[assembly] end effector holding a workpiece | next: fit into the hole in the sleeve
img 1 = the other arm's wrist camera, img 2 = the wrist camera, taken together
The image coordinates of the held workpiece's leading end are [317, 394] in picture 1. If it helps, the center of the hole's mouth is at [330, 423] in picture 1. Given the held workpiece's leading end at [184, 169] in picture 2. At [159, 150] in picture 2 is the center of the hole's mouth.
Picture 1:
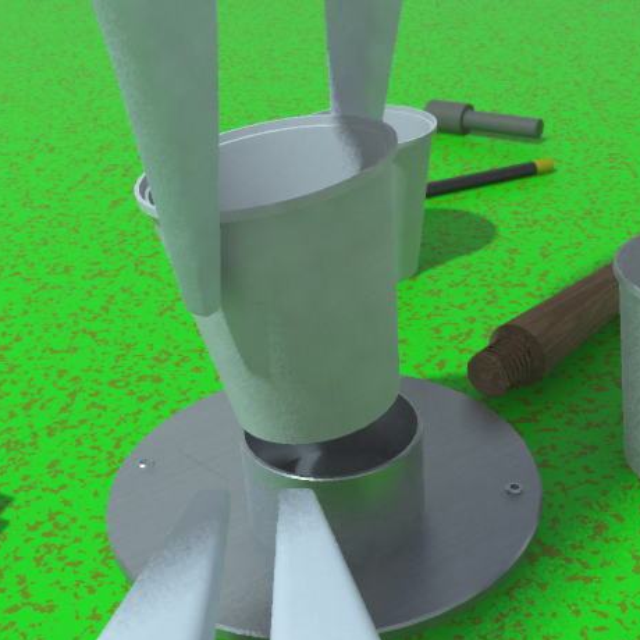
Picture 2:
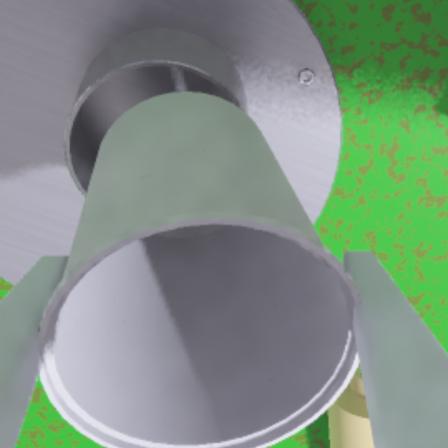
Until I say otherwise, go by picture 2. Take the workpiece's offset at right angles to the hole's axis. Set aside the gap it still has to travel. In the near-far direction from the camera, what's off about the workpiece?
It's too near the camera.

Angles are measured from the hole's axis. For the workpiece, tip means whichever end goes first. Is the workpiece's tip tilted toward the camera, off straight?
Yes.

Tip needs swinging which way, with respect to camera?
Away from the camera.

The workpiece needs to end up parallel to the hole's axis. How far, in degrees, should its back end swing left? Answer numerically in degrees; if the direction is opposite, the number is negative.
+4

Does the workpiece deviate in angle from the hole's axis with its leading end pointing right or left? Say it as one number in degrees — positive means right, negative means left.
-4
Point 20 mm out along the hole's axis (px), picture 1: [325, 356]
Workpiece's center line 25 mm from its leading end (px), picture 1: [297, 304]
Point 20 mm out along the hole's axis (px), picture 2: [156, 187]
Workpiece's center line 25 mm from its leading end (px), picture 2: [191, 232]
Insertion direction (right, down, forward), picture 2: [-0.07, -0.43, 0.90]
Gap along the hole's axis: 13 mm
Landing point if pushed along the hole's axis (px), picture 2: [184, 146]
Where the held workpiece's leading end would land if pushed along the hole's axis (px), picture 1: [320, 437]

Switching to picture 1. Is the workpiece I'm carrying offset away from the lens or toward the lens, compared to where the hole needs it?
It's offset toward the lens.

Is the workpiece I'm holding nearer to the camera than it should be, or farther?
It's nearer than it should be.
